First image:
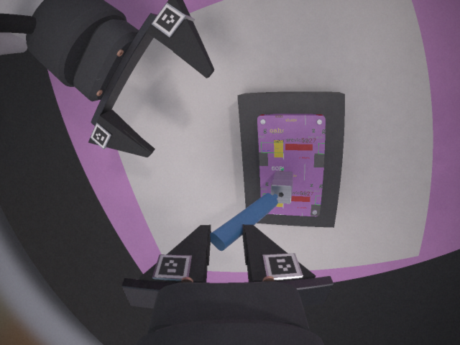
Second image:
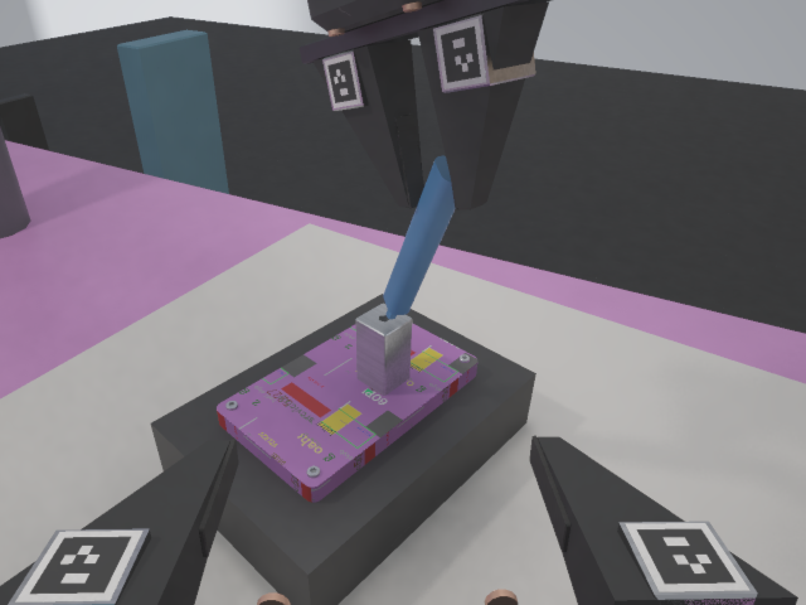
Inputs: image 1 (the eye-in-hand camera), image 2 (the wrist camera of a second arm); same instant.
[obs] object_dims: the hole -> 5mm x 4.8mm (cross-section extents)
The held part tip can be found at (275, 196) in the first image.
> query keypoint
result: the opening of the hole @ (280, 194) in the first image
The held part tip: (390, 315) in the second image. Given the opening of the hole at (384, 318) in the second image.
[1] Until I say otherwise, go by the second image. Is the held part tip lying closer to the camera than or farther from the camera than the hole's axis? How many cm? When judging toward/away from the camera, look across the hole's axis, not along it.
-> Closer, 0.29 cm
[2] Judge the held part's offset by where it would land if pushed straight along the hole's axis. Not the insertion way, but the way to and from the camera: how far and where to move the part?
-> 2.9 mm farther from the camera
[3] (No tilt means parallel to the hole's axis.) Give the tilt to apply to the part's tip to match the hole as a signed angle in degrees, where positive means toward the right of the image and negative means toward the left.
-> +13.6°
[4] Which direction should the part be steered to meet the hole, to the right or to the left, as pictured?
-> It should be steered to the left.
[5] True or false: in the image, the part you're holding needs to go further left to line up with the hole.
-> True
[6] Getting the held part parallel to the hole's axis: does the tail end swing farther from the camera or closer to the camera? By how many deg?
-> Farther, 16.5°
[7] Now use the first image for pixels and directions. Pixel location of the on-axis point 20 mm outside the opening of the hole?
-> (278, 206)
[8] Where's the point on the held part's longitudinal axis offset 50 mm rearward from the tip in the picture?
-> (241, 223)
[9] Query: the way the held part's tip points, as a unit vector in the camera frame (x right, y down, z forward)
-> [0.61, -0.30, 0.73]
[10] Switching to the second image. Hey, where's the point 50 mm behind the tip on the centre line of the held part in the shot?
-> (427, 227)
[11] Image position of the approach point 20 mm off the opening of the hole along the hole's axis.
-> (384, 276)
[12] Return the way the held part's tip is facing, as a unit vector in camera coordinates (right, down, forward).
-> [-0.25, 0.62, 0.74]
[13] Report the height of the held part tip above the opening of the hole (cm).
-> 0.34 cm
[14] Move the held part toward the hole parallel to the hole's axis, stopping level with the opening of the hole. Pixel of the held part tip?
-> (390, 322)
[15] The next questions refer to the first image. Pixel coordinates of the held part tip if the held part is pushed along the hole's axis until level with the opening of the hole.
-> (276, 194)
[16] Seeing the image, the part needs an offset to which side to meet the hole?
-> The right
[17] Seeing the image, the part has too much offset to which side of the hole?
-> The left
